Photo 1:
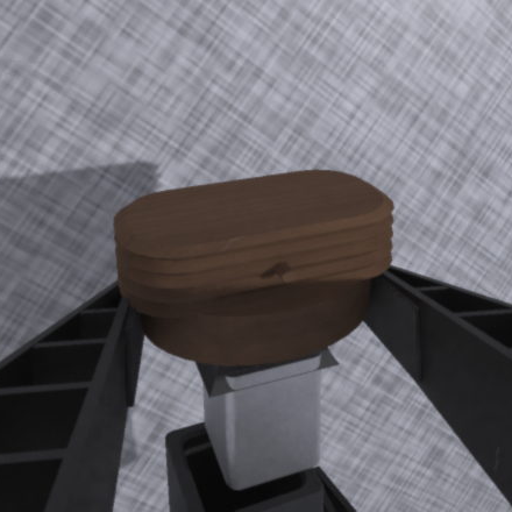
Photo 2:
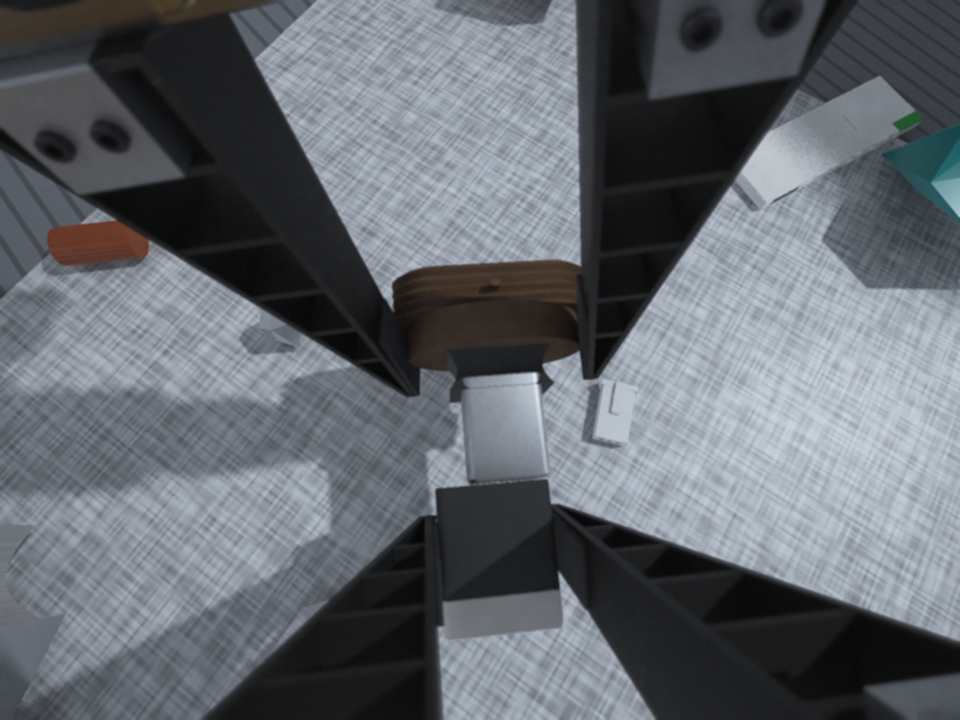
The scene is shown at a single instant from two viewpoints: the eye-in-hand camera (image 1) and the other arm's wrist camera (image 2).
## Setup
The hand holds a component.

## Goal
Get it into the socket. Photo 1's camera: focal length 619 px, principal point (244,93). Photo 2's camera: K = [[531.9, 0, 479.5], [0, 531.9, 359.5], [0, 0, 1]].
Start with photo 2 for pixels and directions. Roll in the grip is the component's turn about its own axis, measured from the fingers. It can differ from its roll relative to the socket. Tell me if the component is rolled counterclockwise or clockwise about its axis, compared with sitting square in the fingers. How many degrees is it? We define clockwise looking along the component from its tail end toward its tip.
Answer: 12° counterclockwise
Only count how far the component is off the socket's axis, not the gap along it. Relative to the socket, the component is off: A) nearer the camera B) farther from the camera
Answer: B
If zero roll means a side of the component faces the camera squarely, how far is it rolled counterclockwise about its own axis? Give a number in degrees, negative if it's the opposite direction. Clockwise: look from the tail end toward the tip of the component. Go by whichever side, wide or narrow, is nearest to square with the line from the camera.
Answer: 6
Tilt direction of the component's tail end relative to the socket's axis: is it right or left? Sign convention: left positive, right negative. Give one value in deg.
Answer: 0
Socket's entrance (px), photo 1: (240,459)
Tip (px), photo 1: (260,443)
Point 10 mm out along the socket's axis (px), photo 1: (239,420)
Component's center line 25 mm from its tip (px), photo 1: (258,344)
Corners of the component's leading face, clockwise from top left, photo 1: (205,423), (284,401), (320,465), (231,492)
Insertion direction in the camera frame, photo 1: [0.02, 0.97, 0.23]
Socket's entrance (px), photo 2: (487,484)
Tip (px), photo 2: (507,480)
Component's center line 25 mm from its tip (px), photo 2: (498,389)
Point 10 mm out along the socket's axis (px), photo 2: (484,446)
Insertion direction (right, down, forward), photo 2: [0.08, 0.97, -0.24]
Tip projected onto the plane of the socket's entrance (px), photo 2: (507,482)
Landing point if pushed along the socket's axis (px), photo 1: (260,444)
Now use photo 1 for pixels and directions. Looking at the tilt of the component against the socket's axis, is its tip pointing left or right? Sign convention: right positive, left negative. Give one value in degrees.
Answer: 0
